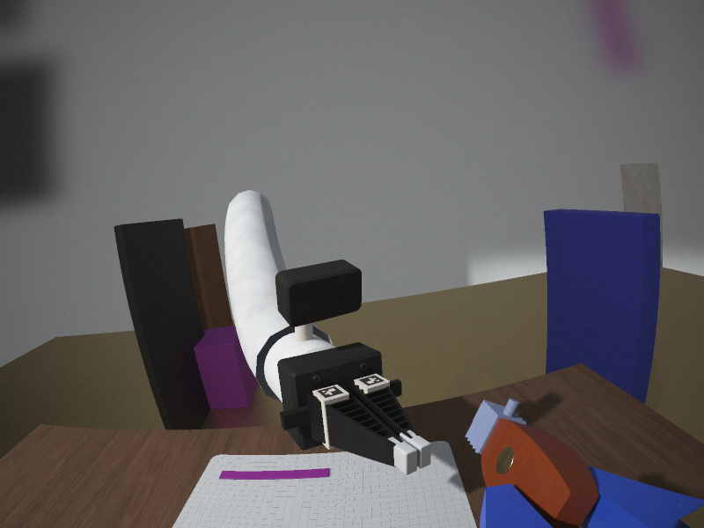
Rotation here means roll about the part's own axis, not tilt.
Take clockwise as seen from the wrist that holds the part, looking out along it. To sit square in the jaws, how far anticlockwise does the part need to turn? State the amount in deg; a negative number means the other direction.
22
